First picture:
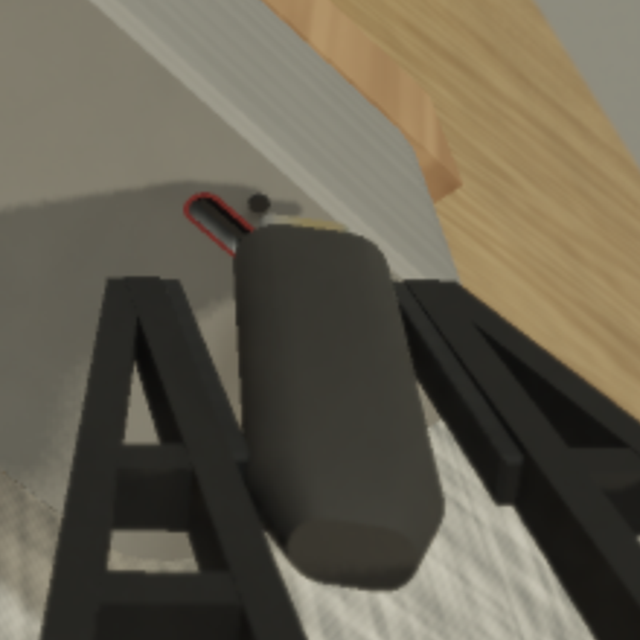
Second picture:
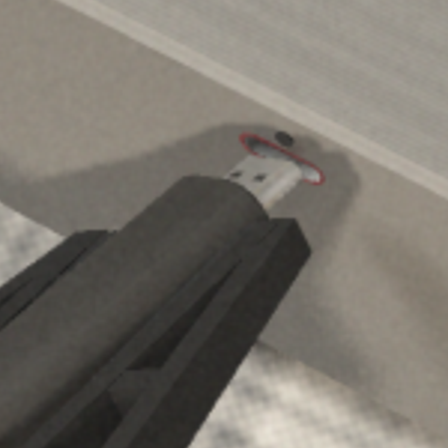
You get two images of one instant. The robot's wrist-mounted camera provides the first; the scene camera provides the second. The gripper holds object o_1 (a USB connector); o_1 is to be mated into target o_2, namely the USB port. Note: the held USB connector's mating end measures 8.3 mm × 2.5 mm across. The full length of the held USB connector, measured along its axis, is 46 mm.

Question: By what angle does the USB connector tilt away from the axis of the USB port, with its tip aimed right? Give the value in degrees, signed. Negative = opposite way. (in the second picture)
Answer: 15

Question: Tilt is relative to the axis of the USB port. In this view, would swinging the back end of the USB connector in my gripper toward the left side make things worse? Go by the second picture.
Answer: Yes

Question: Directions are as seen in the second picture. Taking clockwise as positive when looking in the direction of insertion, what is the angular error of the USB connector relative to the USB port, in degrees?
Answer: -42°

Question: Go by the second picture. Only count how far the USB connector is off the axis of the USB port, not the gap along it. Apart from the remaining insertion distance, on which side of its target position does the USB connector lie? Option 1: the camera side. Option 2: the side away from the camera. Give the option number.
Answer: 1

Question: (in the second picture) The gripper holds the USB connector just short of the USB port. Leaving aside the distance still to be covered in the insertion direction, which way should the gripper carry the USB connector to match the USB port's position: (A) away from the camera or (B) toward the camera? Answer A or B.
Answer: A

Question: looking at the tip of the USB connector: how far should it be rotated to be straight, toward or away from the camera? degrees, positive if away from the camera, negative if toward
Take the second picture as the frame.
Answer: -2°

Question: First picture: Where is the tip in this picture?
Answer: (304, 229)

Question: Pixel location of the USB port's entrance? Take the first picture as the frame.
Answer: (223, 225)

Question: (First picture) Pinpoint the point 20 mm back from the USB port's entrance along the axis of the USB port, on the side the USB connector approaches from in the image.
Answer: (252, 380)

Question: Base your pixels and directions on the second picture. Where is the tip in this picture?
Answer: (276, 167)

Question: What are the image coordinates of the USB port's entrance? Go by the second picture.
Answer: (282, 158)

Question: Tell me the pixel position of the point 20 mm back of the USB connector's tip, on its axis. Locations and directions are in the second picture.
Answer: (136, 286)

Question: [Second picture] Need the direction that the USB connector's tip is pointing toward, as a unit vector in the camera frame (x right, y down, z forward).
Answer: [0.71, -0.54, 0.45]

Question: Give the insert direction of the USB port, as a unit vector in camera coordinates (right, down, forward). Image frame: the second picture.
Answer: [0.52, -0.72, 0.47]

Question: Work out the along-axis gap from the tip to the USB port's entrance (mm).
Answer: 5.2

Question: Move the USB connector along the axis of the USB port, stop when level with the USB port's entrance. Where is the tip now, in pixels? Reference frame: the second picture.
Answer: (301, 128)

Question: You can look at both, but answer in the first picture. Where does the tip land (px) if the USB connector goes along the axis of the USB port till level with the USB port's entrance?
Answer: (295, 192)

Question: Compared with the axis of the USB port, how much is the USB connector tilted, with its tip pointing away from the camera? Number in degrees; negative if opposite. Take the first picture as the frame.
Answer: 14

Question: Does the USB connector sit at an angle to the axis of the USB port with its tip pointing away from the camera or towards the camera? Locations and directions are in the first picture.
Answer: Away
